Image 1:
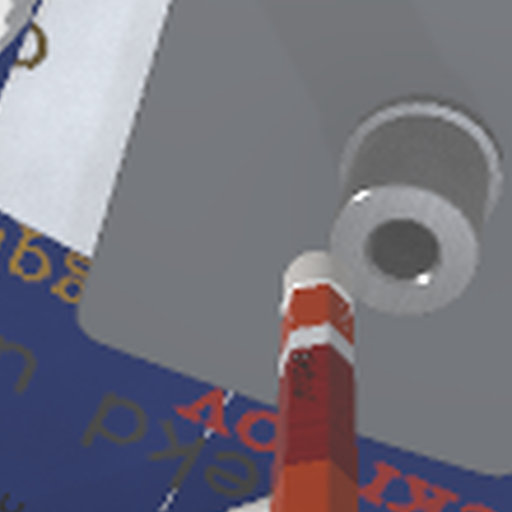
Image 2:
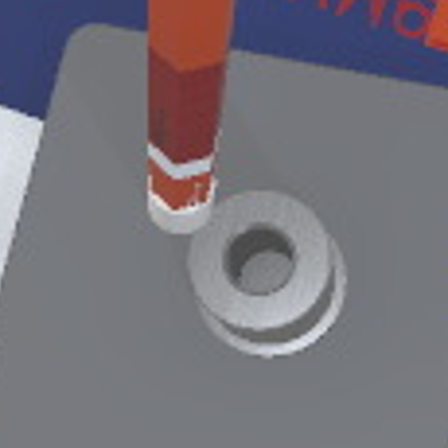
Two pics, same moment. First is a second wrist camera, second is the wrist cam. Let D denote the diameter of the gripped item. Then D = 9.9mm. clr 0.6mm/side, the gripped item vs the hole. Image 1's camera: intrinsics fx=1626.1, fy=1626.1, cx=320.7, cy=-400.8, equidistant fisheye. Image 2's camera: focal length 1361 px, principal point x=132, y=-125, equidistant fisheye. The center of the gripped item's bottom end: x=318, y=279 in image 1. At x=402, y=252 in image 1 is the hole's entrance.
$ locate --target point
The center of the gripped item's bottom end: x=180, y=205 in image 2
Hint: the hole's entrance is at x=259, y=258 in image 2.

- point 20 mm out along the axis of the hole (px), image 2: x=250, y=239
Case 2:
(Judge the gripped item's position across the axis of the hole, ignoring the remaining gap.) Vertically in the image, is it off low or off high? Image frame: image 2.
High
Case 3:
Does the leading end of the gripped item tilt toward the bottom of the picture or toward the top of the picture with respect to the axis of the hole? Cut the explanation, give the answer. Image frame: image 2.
down
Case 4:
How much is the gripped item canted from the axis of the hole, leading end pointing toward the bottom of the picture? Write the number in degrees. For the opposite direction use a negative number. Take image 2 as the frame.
+7
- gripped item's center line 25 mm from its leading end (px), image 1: x=316, y=351
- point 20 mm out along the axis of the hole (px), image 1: x=387, y=315
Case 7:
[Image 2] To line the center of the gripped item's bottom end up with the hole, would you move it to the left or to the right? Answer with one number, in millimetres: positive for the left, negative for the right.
-10.6
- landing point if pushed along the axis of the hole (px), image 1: x=339, y=215
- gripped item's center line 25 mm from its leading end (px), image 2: x=183, y=149
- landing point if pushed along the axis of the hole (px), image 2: x=196, y=228
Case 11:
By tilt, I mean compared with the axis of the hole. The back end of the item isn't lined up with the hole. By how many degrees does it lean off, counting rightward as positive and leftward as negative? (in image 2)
+8°
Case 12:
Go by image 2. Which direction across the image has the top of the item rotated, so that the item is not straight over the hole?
Right
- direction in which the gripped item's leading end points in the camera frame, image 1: [0.00, 0.01, 1.00]
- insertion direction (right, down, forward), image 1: [0.16, -0.10, 0.98]
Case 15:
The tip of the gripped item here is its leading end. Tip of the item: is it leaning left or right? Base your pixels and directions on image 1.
Left.
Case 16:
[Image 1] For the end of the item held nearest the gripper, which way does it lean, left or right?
right
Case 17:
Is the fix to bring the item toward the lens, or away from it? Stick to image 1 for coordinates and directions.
Away from the lens, 3.7 mm.
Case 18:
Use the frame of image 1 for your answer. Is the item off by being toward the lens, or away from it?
Toward the lens, 3.7 mm.
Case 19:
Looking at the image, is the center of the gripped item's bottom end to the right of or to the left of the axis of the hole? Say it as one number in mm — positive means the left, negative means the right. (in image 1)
+11.4
